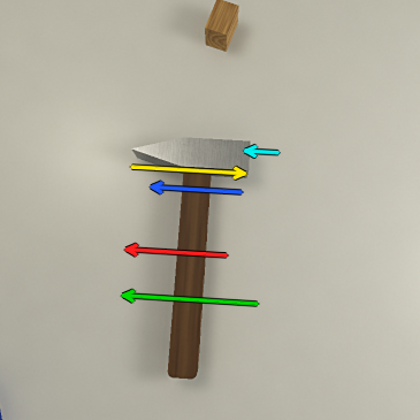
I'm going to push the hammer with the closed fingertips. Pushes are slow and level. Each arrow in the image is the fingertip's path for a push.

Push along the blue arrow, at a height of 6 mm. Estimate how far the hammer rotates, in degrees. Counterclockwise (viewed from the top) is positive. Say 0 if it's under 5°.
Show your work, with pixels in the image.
The push goes from (240, 192) to (152, 187).
In the image, it goes mostly left.
The center of mass is at (201, 168).
The push's line passes below the center of mass.
Pushing left, below the center of mass, turns it clockwise.
Answer: -50
